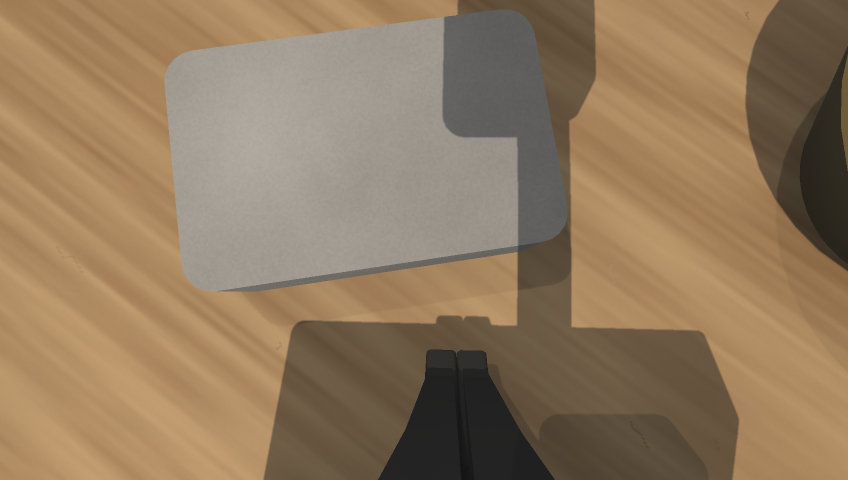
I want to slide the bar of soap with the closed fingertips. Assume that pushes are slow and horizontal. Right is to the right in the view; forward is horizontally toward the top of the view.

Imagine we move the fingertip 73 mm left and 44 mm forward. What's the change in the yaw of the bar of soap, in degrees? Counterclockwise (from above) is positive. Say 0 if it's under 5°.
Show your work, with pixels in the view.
The push goes from (454, 365) to (174, 192).
In the view, it goes mostly left.
The center of mass is at (369, 160).
The push's line passes below the center of mass.
Pushing left, below the center of mass, turns it clockwise.
Answer: -27
